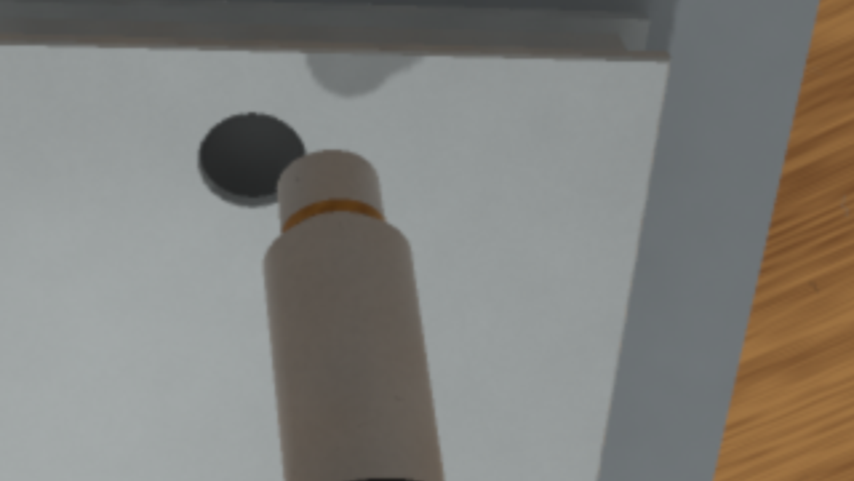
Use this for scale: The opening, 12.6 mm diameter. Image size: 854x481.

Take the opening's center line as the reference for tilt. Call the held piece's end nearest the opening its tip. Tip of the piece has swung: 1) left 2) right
1

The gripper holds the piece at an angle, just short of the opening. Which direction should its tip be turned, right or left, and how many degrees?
Right, 4 degrees

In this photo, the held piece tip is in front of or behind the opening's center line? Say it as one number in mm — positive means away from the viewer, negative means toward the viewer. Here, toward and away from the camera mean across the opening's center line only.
-4

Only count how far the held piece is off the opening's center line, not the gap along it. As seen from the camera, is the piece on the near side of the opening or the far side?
near

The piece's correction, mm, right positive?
-8 mm

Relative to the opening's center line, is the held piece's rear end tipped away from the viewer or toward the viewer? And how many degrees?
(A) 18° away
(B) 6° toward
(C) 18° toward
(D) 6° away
A

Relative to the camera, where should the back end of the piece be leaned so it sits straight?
Toward the camera
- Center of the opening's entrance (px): (252,160)
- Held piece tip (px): (327,182)
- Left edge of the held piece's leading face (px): (279,185)
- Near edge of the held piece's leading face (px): (329,149)
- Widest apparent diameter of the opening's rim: 108 px
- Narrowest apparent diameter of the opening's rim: 93 px
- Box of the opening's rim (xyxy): [198, 113, 306, 206]
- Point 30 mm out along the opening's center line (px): (247,316)
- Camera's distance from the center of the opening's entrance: 16.5 cm
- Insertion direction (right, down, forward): [-0.03, -0.46, 0.89]

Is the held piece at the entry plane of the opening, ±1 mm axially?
No
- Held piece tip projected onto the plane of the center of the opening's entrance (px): (324,128)
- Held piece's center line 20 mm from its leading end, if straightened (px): (334,291)
